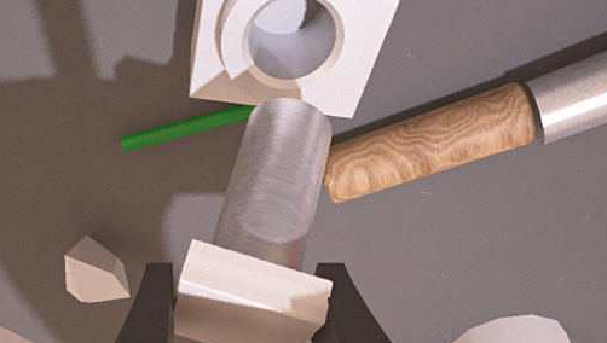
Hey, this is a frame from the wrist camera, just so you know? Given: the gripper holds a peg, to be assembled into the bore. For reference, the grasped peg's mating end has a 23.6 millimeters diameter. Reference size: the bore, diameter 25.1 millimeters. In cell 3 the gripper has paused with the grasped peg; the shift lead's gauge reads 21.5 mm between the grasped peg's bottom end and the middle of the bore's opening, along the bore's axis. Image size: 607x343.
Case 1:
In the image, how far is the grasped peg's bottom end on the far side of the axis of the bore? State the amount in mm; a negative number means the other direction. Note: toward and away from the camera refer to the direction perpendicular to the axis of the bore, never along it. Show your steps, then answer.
Tip at (289, 129), bore at (292, 44)
Gap along the axis ≈ 21.5 mm
Pushed straight in, it lands at (283, 86)
Its miss has a component of 39.3 px away from the camera
Scale that way ≈ 3.08 px/mm
Offset = 39.3 / 3.08 = 12.8 mm
Answer: 12.8
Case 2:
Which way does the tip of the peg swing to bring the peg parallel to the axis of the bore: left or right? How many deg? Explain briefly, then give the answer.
Tip at (289, 129)
50 mm back along its center line: (249, 283)
If it were straight, that would be at (307, 265)
The difference has a component of 62.4 px left
At about 4.29 px/mm, that's 62.4 / 4.29 = 14.5 mm
Its rear end leans asin(14.5 / 50) = 17° that way, so its tip points right
Answer: 17° left
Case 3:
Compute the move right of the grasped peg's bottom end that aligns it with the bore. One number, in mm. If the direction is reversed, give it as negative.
4.3
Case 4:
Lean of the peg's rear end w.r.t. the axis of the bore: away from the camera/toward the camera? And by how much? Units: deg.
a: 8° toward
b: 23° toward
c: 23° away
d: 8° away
d
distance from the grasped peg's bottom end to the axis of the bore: 13.5 mm
